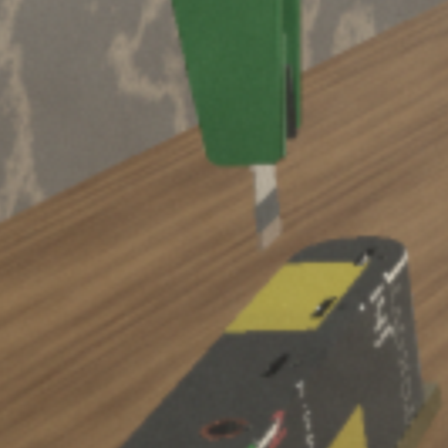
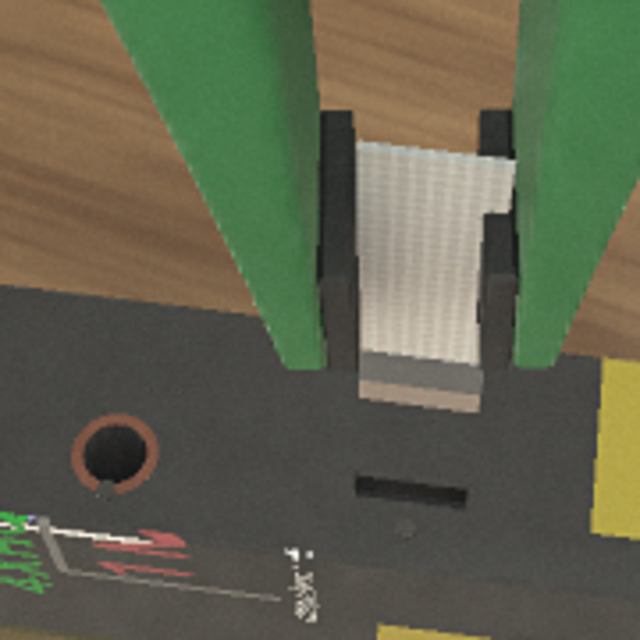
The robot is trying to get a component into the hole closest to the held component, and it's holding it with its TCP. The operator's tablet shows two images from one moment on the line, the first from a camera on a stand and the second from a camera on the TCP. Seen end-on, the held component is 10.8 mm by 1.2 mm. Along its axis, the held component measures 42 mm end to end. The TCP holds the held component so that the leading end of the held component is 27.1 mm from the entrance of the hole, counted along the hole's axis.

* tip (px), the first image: (270, 241)
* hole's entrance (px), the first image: (277, 364)
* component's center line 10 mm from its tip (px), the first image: (265, 195)
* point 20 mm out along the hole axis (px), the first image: (264, 274)
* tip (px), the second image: (419, 399)
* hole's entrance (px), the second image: (411, 491)
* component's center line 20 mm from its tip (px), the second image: (426, 301)
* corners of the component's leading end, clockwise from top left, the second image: (361, 385), (479, 401), (477, 413), (359, 397)
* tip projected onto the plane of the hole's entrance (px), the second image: (410, 509)
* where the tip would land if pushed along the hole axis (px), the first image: (286, 363)
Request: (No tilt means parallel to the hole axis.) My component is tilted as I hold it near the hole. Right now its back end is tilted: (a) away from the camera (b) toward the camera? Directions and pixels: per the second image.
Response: b
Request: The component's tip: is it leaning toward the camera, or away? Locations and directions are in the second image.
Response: away
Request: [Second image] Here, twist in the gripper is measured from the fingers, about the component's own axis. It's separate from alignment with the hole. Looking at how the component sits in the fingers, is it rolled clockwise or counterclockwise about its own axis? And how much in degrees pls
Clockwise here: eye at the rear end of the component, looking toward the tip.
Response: 8.0 degrees clockwise
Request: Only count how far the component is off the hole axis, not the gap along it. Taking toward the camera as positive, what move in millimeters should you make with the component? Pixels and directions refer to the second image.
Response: -2.1 mm
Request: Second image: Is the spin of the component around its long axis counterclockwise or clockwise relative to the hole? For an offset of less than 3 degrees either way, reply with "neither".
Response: neither
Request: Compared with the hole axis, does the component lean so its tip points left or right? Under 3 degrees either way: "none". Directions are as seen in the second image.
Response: none
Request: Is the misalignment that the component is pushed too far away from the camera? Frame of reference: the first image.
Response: No
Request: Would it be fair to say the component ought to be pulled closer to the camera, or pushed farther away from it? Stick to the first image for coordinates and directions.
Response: pushed
